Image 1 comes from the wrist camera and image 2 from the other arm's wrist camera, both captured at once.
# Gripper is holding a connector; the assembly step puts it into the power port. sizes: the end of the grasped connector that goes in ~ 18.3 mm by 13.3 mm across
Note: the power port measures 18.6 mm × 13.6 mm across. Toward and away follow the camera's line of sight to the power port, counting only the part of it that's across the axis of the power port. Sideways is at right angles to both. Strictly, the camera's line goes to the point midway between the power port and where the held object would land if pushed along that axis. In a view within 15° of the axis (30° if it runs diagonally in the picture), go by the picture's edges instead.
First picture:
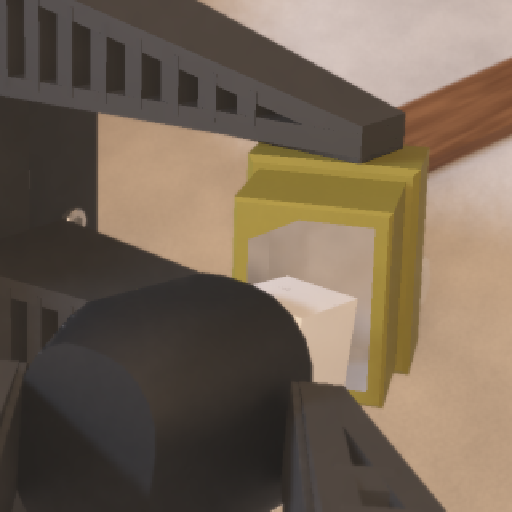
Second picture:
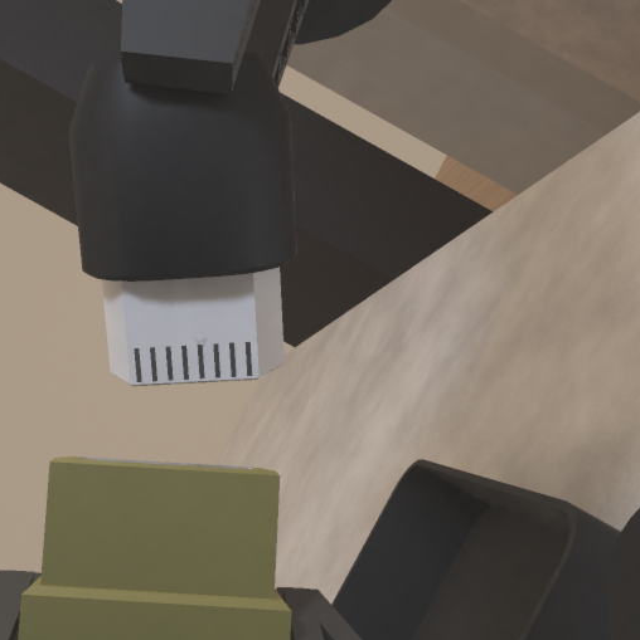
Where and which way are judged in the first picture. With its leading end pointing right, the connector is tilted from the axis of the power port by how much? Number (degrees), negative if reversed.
22
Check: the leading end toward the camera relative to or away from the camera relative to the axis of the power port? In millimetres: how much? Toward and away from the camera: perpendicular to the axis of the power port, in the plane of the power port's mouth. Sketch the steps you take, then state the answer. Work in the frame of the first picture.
The first picture: leading end at x=287, y=367, power port at x=307, y=303
The second picture: leading end at x=197, y=366, power port at x=165, y=463
Let g be the gap along the axis, d the offset away from the first picture's camera, and s the offset to the right in the first picture
s ≈ 1.0 mm
In the first picture it looks 6.5 mm out along the axis: 0.41 g + 0.91 d - 0.01 s = 6.5
In the second picture it looks 10.4 mm out along the axis: 1.0 g - 0.01 d + 0.01 s = 10.4
Solving: g = 10.4 mm, d = 2.5 mm
Answer: 2.5 mm away
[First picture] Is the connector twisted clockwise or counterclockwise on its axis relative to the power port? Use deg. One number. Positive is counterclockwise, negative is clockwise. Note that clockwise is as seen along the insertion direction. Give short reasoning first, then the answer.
Across its leading end, its midline runs from x=274, y=453 to x=300, y=279
Matched to the power port, that would run from x=279, y=455 to x=294, y=277
So it's rolled about 4° clockwise
Answer: -4
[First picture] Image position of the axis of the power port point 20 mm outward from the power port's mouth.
x=267, y=382
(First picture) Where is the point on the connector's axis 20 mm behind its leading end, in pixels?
x=167, y=416
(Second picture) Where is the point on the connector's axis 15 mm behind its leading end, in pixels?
x=187, y=225
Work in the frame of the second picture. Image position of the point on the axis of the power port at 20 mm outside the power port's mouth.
x=177, y=276
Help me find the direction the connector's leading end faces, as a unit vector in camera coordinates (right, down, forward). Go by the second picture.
[0.07, 0.97, 0.23]
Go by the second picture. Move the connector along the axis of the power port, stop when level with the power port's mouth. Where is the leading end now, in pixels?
x=191, y=464
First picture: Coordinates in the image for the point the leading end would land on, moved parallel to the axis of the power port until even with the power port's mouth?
x=306, y=327
